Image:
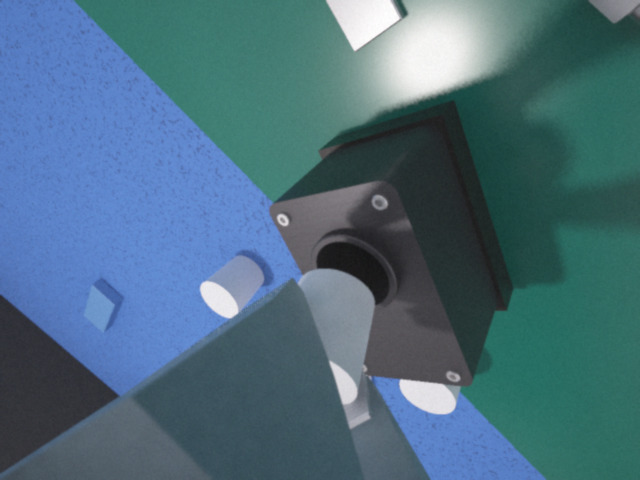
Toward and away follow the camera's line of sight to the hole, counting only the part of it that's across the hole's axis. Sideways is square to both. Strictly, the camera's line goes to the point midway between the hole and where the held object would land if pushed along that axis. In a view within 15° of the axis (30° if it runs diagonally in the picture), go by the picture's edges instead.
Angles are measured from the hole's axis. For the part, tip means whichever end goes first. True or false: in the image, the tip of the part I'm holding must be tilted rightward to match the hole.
True
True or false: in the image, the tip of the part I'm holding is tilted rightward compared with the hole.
False
